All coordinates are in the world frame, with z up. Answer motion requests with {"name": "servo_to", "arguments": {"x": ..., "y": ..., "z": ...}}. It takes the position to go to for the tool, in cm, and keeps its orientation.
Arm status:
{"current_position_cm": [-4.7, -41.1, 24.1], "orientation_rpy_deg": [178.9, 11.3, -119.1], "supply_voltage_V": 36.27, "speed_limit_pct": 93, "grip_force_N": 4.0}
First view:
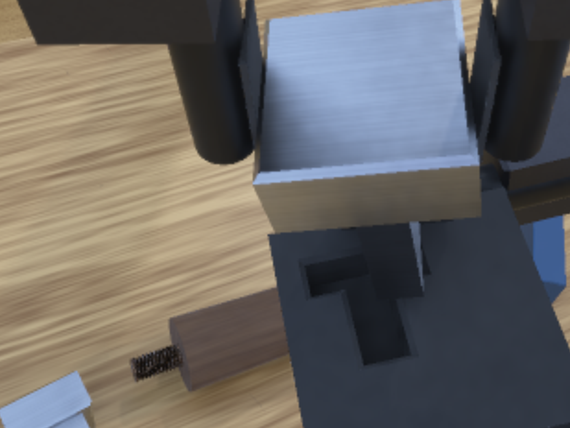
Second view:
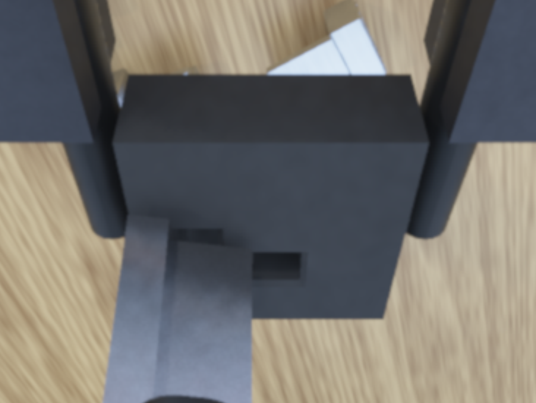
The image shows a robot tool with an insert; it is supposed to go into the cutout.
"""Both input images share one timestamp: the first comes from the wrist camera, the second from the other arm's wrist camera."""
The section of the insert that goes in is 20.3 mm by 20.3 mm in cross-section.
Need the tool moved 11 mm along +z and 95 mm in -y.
{"name": "servo_to", "arguments": {"x": -4.7, "y": -50.6, "z": 25.2}}
